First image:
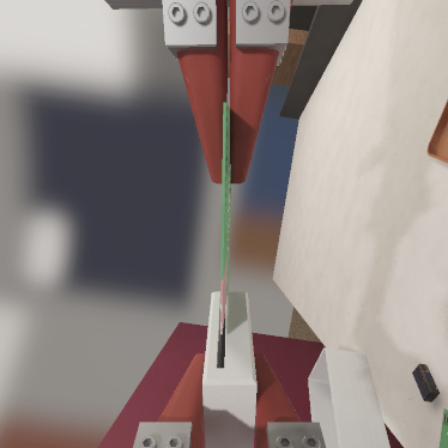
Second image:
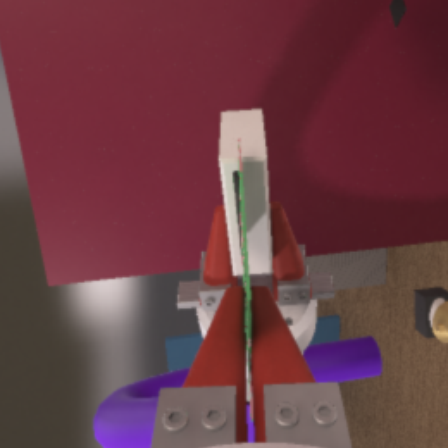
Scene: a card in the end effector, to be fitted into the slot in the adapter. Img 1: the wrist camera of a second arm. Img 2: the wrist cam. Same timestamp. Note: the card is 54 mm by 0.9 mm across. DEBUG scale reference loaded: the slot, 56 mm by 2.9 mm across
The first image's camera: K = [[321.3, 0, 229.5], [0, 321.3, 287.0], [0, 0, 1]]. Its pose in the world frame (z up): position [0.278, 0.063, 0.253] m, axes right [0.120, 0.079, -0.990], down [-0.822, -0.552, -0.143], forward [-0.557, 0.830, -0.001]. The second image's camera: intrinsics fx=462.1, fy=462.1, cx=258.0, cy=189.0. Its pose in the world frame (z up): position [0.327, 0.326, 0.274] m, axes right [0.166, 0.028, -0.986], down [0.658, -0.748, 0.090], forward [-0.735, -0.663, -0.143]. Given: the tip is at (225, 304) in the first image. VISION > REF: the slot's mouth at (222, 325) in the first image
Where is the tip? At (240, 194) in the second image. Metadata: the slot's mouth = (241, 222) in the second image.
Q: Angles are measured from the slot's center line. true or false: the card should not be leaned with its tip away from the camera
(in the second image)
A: true

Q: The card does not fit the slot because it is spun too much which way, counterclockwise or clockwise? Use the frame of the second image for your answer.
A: clockwise

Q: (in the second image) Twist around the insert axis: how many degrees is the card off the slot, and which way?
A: 3.0°, clockwise

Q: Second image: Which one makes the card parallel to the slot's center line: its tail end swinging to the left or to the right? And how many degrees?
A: 1.3 degrees left

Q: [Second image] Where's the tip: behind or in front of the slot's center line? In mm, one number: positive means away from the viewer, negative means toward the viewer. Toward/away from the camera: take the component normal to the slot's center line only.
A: -16.9

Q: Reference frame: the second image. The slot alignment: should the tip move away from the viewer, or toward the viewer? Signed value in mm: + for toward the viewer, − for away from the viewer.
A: -16.9
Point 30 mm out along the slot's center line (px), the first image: (221, 265)
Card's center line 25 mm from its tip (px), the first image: (226, 257)
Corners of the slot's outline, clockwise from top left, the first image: (220, 295), (226, 295), (224, 367), (216, 367)
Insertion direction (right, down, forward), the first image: [0.00, 0.89, 0.46]
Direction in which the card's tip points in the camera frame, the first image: [-0.02, 0.90, 0.43]
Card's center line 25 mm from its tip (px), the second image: (242, 230)
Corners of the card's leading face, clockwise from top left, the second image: (237, 141), (240, 141), (243, 239), (241, 239)
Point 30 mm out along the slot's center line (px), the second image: (241, 270)
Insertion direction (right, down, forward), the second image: [-0.04, -0.58, 0.81]
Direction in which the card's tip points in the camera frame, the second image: [-0.06, -0.55, 0.83]
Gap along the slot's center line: 1.2 mm
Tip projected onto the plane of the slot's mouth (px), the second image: (240, 192)
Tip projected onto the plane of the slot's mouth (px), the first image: (225, 306)

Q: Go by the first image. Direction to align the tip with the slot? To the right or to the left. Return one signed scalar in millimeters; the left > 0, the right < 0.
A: 1.5
